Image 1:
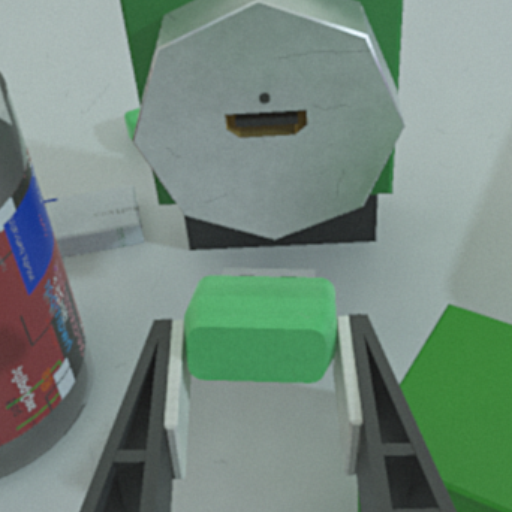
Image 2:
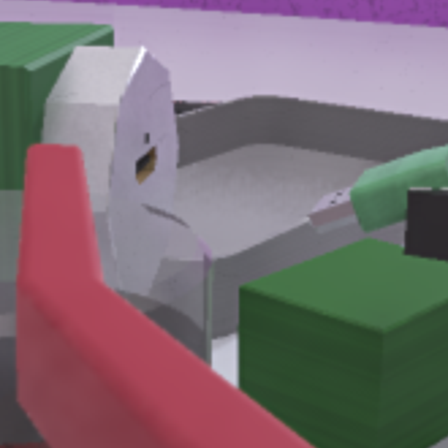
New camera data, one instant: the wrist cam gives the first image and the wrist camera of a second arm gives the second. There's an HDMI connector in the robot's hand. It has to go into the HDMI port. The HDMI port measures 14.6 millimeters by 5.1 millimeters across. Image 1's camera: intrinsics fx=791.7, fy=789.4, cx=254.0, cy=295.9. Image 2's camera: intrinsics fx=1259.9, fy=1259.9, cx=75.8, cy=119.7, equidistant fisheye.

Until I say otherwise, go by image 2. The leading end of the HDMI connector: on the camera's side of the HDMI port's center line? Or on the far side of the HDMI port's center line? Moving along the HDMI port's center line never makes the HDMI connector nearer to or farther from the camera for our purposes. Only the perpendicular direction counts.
Far side
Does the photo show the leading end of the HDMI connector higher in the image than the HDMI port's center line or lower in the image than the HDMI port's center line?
Lower
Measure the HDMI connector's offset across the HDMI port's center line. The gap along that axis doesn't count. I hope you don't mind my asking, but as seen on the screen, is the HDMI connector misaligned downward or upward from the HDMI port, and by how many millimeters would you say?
Downward, 7.6 mm
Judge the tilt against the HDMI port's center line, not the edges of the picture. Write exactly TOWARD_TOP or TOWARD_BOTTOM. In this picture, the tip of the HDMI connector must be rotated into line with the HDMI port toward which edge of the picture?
TOWARD_TOP
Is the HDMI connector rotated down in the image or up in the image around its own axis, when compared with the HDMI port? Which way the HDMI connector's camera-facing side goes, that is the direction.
Up
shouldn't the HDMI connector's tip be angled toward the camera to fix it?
yes
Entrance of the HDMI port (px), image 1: (266, 124)
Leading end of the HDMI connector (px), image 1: (269, 281)
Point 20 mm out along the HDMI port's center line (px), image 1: (266, 189)
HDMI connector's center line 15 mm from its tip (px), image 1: (262, 318)
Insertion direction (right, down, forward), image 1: [0.01, -0.68, 0.73]
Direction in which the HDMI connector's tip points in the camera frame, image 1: [0.08, -0.35, 0.93]
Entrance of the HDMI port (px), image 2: (146, 165)
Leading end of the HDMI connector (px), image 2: (319, 216)
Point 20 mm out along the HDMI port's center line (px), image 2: (249, 171)
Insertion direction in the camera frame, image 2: [-0.95, -0.05, 0.32]
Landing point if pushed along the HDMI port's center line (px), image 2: (147, 205)
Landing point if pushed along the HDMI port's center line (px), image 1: (269, 161)
